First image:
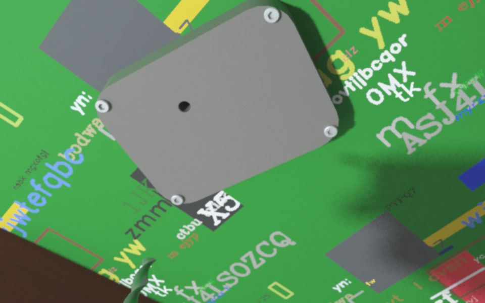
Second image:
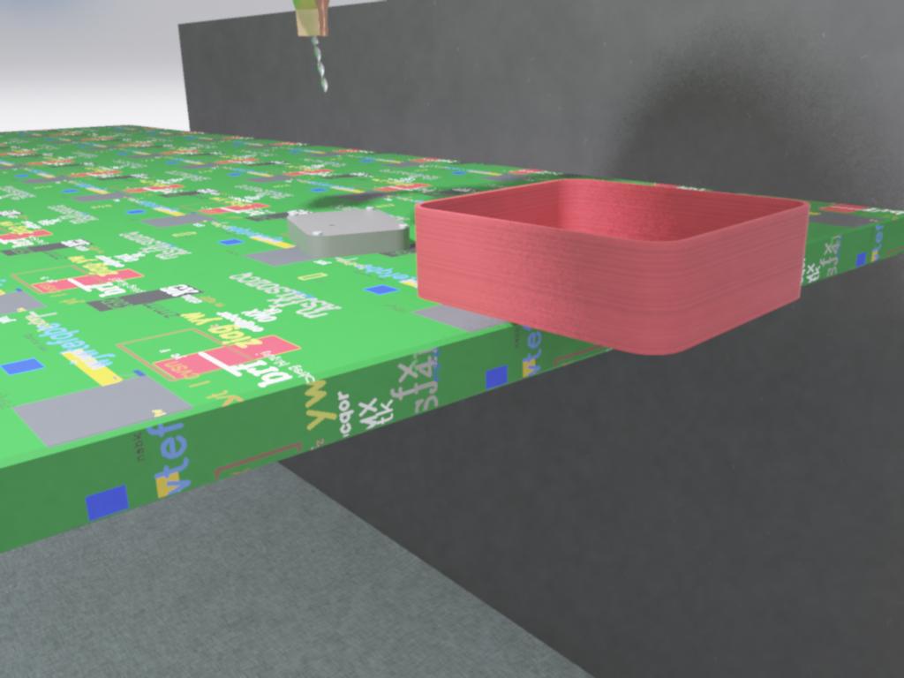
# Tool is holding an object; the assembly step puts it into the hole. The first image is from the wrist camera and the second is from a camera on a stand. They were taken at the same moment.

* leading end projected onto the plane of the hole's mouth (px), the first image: [184, 108]
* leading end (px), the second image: [326, 91]

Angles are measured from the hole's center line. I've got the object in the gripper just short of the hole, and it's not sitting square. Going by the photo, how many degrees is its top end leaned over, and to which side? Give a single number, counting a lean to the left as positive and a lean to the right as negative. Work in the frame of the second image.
9°
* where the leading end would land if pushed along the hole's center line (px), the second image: [334, 225]

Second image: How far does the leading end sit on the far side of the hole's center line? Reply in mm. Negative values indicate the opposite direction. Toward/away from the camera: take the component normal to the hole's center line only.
-0.2
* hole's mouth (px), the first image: [184, 107]
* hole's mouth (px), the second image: [333, 225]
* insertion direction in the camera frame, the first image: [0.00, -0.54, 0.84]
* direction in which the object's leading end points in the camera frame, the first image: [0.07, -0.41, 0.91]
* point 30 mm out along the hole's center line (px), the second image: [330, 177]
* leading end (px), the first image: [149, 260]
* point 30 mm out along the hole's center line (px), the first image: [175, 147]
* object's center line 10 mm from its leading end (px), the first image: [138, 288]

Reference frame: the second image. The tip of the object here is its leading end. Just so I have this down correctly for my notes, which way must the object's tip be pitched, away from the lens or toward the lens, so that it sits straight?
Toward

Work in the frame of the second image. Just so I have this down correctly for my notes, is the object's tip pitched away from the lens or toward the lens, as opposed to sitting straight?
Away

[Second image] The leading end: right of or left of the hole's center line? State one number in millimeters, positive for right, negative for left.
0.6

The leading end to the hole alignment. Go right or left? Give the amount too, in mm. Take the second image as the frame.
left, 0.6 mm
